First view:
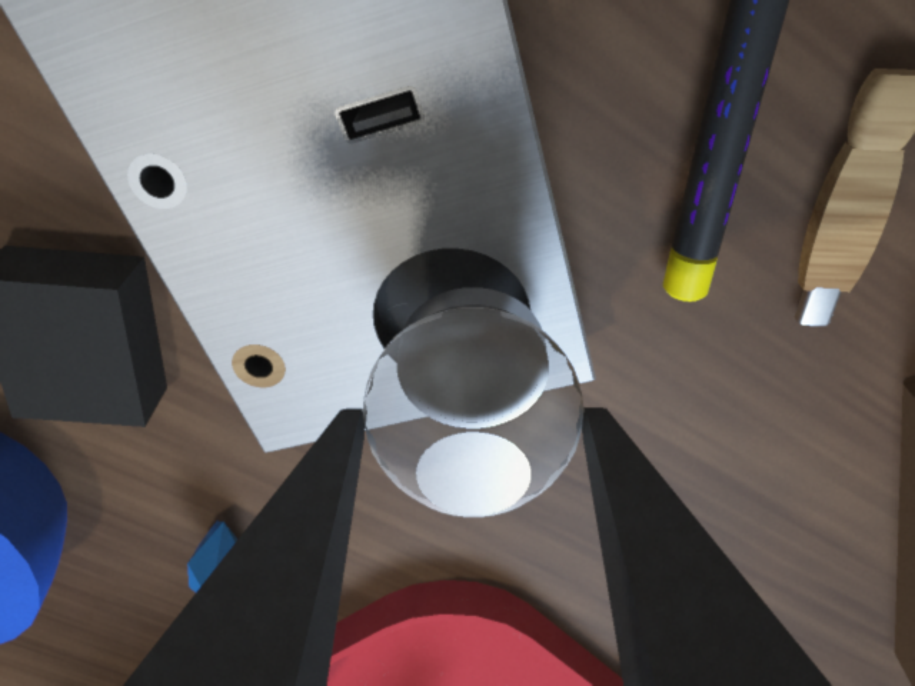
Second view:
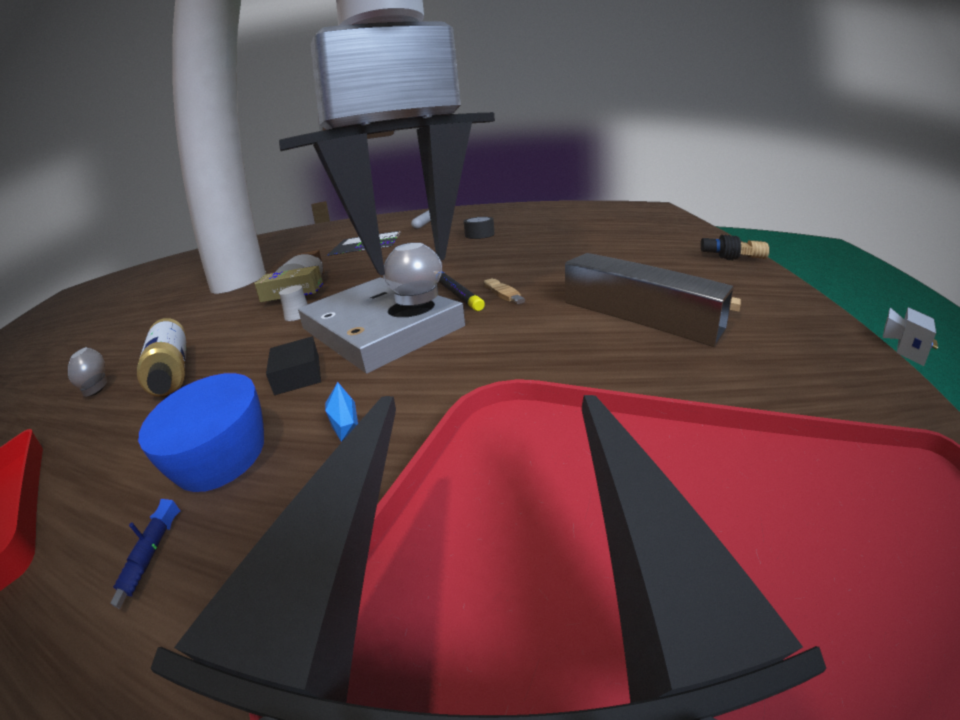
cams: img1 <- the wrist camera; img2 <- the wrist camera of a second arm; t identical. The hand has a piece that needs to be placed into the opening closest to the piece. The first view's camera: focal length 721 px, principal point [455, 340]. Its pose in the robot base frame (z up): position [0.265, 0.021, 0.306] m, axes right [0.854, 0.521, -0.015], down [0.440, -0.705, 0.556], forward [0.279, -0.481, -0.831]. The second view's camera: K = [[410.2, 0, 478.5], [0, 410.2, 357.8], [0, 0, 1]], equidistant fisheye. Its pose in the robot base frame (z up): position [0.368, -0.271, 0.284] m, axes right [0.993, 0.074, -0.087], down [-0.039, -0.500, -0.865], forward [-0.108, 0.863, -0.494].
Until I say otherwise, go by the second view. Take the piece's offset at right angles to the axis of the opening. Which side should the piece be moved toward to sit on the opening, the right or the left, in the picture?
left
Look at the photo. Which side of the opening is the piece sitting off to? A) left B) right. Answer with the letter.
B
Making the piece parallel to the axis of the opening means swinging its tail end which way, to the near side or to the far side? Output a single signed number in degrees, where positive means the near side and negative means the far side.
0
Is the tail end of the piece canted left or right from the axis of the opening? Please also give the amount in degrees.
0°
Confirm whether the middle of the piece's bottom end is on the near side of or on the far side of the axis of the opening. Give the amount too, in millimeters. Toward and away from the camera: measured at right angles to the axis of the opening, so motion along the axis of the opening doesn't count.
1.3 mm to the near side
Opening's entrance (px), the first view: [451, 319]
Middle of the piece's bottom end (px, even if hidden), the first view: [472, 339]
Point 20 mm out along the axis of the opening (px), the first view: [449, 383]
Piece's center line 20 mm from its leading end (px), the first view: [472, 407]
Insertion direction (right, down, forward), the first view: [0.02, -0.56, 0.83]
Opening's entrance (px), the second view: [411, 307]
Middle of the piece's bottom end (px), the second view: [417, 302]
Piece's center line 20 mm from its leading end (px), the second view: [412, 271]
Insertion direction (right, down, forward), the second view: [0.09, 0.87, 0.49]
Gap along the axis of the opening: 3.1 mm
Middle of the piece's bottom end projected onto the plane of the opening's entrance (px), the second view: [418, 307]
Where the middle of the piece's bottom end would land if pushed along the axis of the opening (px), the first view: [472, 330]
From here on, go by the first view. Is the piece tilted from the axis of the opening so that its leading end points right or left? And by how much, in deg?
0°
